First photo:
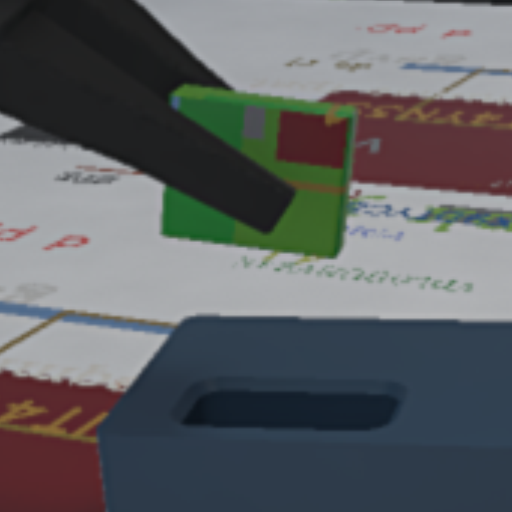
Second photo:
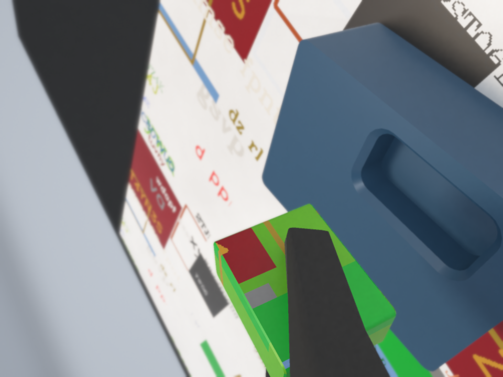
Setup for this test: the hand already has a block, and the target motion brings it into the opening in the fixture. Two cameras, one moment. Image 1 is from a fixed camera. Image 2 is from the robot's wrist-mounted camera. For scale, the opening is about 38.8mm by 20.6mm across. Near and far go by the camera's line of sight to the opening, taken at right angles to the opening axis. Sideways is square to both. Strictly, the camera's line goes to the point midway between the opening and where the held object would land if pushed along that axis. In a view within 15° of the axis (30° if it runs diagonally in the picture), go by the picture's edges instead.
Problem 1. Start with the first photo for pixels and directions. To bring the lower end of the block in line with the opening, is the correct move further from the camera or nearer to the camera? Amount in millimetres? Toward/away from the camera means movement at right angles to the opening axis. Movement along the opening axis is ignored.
2 mm nearer
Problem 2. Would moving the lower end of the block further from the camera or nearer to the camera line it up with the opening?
Nearer
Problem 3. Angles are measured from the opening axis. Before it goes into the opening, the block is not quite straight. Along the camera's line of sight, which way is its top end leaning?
Away from the camera
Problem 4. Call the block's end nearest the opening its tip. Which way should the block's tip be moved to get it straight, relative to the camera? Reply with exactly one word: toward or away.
away
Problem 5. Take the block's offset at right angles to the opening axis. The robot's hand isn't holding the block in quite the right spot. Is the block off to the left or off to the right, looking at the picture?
It's off to the left.
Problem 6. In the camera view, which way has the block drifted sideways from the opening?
To the left
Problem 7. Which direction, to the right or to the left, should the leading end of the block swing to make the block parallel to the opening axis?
Right
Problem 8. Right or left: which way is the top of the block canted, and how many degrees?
Right, 10 degrees
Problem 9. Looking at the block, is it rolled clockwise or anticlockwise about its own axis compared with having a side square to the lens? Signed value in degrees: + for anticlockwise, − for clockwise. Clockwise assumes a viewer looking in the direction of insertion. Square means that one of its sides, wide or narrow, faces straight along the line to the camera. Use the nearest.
-7
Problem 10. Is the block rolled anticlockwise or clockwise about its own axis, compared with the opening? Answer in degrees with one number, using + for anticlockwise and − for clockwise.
6
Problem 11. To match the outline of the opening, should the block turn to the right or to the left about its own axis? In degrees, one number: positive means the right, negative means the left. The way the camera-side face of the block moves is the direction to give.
-6
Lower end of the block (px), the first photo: (253,241)
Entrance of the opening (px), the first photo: (289,402)
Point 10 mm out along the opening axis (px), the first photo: (285,352)
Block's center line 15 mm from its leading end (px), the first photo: (260,157)
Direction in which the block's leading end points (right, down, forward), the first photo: [-0.11, 0.92, 0.36]
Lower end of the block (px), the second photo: (344,268)
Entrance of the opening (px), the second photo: (415,203)
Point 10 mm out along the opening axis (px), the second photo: (391,217)
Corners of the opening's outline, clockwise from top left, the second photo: (378,128), (501,233), (454,280), (352,180)
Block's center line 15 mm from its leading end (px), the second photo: (286,295)
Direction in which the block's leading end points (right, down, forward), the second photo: [0.89, -0.33, 0.30]
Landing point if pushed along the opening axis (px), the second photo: (427,218)
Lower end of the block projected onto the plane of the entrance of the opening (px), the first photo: (266,400)
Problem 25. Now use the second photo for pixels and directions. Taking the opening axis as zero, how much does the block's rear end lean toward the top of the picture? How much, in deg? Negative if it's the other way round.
5
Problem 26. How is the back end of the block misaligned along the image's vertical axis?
Tilted up
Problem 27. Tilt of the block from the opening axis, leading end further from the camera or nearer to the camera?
Nearer
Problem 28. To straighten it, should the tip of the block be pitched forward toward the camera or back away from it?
The tip should be pitched back away from the camera.
